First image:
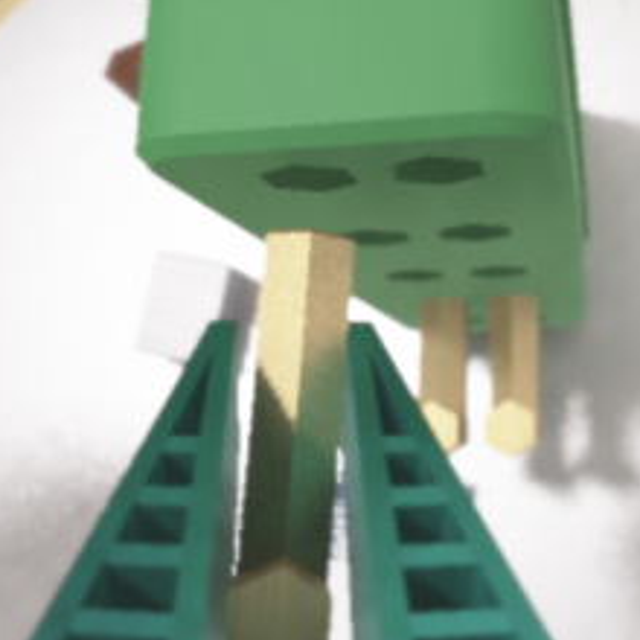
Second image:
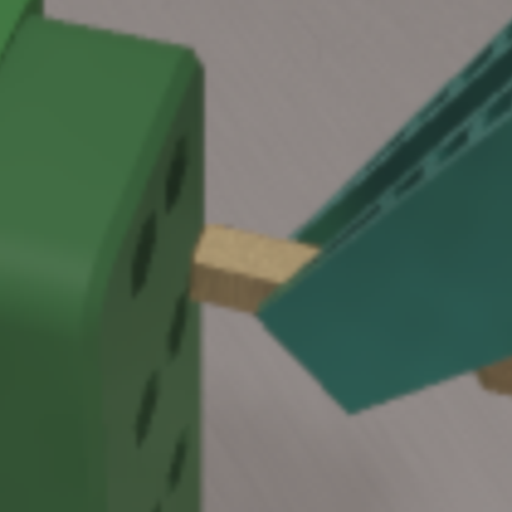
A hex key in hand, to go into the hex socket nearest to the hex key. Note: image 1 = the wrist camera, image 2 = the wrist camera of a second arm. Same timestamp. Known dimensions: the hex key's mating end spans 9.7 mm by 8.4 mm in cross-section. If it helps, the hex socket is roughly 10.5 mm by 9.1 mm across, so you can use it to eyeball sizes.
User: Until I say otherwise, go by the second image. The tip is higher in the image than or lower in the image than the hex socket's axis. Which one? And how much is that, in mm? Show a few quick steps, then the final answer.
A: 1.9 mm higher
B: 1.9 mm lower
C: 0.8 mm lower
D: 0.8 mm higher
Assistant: Tip at x=199, y=260, hex socket at x=143, y=255
Gap along the axis ≈ 6.3 mm
Pushed straight in, it lands at x=144, y=247
Its miss has a component of 7.6 px toward the top of the picture
Scale that way ≈ 9.09 px/mm
Offset = 7.6 / 9.09 = 0.8 mm
=> D
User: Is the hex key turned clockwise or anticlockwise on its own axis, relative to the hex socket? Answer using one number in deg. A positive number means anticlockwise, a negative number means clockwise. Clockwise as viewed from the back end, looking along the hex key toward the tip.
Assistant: -18
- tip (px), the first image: x=310, y=238
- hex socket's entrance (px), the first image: x=308, y=179
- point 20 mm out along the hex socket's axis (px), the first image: x=303, y=379
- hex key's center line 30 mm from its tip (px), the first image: x=284, y=548
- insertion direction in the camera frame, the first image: [0.03, -0.93, 0.36]
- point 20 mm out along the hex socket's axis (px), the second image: x=320, y=296
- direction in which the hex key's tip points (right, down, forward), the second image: [-0.94, -0.20, 0.29]
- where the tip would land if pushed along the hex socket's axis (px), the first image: x=311, y=177
